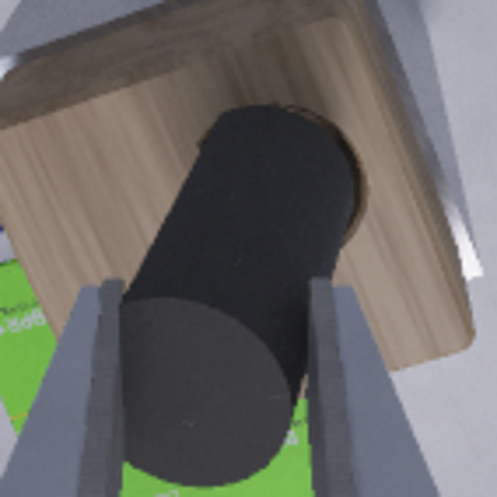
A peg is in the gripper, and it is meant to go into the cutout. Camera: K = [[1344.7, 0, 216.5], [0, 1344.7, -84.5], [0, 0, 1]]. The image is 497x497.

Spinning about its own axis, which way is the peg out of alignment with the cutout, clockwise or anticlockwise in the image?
It's out clockwise.
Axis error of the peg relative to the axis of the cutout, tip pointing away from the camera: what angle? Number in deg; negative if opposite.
-4
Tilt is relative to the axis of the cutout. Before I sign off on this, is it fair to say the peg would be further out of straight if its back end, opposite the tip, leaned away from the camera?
Yes
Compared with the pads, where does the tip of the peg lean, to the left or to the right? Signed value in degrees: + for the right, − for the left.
14
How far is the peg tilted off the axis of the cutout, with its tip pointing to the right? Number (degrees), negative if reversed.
9
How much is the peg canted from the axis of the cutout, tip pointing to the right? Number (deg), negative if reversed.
9
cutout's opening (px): (275,189)
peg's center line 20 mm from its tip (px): (236,261)
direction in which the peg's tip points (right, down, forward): [0.24, -0.31, 0.92]
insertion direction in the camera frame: [0.07, -0.27, 0.96]
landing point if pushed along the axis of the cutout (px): (268,177)
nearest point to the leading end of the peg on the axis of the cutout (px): (274,195)
